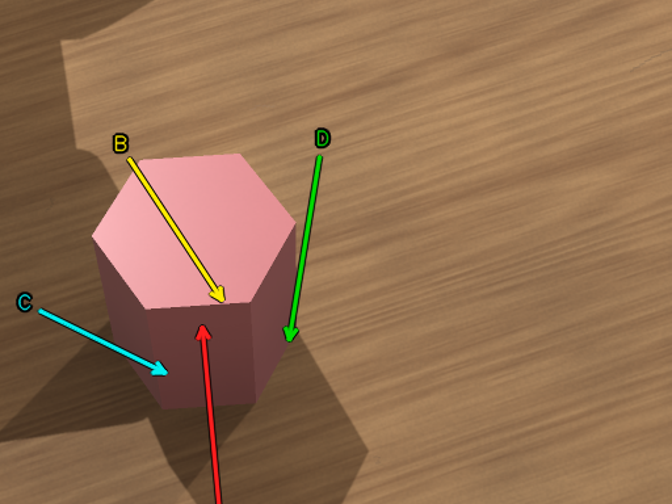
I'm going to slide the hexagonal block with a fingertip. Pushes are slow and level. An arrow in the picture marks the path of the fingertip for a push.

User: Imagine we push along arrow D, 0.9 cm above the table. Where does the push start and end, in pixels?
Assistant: From (319, 157) to (289, 339)

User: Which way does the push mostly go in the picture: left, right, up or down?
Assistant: down

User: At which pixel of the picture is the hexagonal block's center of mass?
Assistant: (200, 285)

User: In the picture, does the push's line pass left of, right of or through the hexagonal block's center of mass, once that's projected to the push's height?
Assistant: Right of it

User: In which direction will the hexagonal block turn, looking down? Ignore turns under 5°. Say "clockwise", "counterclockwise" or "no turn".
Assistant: clockwise
